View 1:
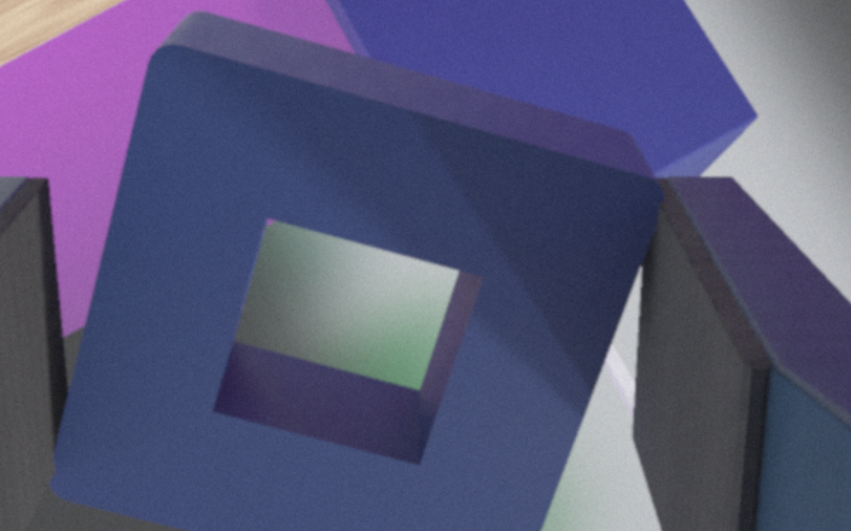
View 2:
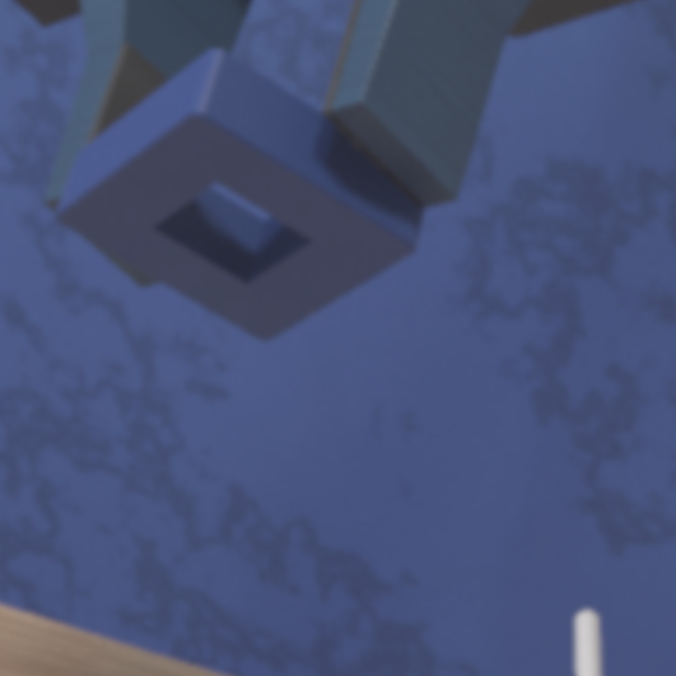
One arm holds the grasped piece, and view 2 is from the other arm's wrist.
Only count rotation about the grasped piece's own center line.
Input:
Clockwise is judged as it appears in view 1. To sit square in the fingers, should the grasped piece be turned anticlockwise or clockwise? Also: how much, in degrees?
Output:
Anticlockwise, 16°
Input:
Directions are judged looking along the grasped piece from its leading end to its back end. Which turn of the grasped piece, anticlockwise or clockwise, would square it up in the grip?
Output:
Clockwise
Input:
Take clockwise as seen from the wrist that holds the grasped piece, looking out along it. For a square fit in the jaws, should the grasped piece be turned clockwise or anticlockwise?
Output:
Anticlockwise
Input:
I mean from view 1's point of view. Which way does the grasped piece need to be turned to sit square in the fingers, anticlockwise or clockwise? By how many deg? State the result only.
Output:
Anticlockwise, 16°
